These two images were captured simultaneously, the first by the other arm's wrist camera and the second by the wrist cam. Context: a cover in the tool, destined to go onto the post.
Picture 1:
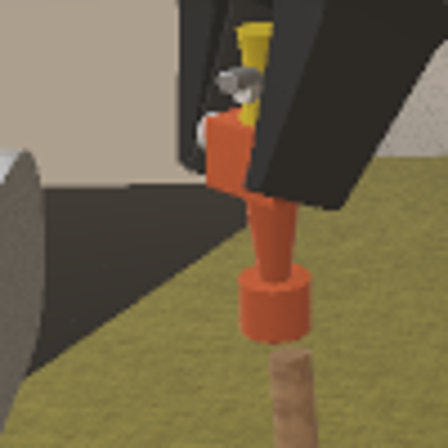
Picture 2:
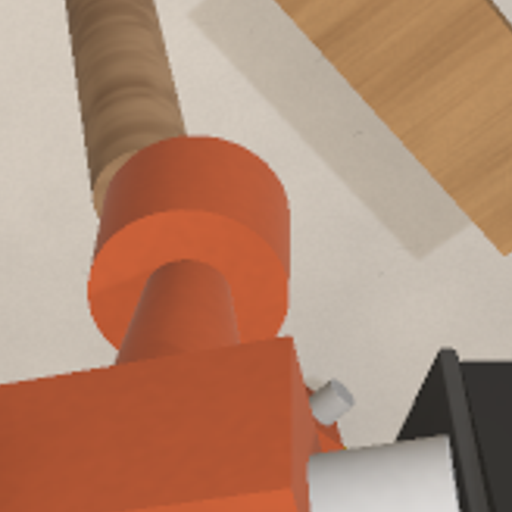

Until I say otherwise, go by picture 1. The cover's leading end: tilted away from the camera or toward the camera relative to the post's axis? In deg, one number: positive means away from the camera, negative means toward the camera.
+10
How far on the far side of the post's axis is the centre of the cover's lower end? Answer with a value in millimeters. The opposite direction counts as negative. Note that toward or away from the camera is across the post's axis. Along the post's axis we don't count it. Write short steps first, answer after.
Picture 1: leading end at (276, 328), post at (289, 353)
Picture 2: leading end at (195, 215), post at (146, 195)
Let g be the gap along the axis, d the offset away from picture 1's camera, and s the offset to the right in picture 1
s ≈ -1.6 mm
In picture 1 it looks 3.8 mm out along the axis: 0.95 g + 0.3 d = 3.8
In picture 2 it looks 2.6 mm across the axis (right is positive): 0.8 d - 0.6 s = 2.6
Solving: g = 3.4 mm, d = 2.0 mm
=> +2.0
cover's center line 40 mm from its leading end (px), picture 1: (268, 72)
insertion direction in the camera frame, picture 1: [0.08, 0.98, 0.17]
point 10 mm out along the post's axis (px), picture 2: (164, 290)
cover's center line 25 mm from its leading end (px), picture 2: (167, 496)
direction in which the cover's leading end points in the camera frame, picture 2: [0.17, -0.59, 0.79]
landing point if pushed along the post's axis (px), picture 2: (188, 185)
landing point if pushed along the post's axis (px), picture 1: (278, 350)
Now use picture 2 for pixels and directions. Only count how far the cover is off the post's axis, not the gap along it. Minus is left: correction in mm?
-2.6 mm
